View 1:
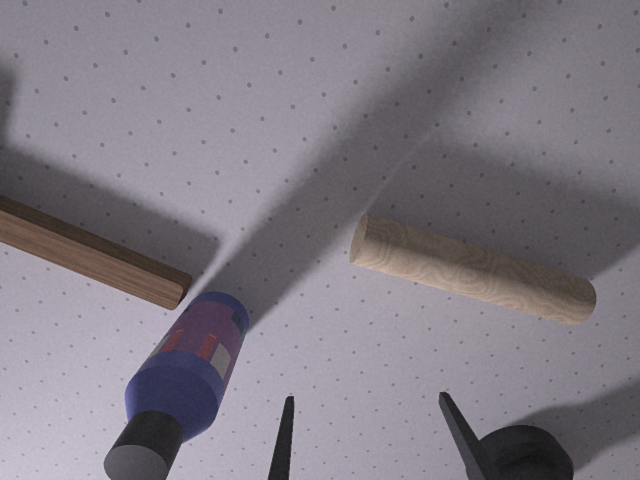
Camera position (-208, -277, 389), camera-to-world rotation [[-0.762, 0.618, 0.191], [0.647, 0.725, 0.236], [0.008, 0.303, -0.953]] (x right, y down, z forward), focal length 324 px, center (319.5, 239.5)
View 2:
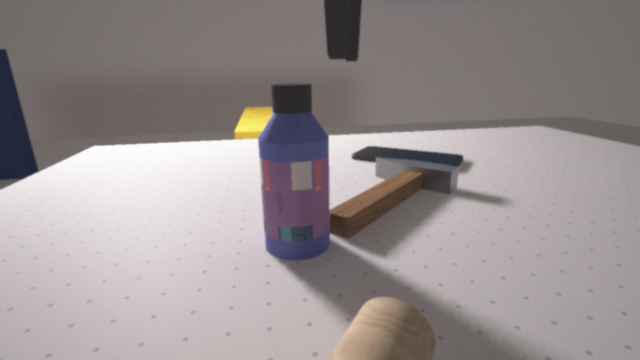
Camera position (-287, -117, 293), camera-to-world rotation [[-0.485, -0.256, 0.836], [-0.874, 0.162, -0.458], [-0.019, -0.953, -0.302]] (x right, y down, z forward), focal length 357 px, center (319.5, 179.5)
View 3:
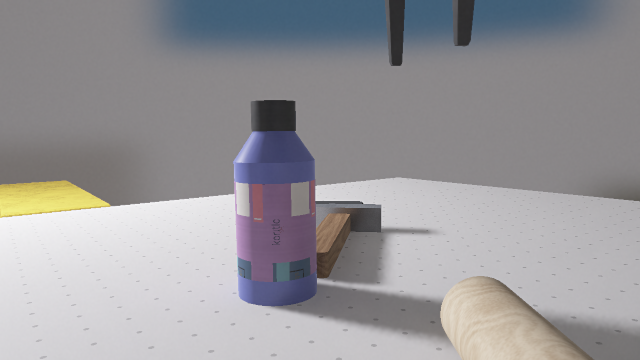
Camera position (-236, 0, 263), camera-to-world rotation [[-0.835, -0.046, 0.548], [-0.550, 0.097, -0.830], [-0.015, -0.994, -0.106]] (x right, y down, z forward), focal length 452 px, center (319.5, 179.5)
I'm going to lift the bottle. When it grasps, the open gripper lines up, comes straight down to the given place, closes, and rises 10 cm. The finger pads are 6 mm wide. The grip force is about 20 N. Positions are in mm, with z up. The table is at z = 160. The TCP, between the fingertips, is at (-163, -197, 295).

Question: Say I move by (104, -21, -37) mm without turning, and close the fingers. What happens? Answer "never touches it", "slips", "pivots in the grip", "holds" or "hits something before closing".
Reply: holds

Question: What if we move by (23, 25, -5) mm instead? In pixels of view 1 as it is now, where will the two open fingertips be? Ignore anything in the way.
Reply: (294, 460) and (423, 456)

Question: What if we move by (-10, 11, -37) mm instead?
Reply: (331, 342) and (441, 339)

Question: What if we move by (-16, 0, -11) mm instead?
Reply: (328, 356) and (464, 352)

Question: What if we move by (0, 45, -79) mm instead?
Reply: (351, 346) and (434, 344)
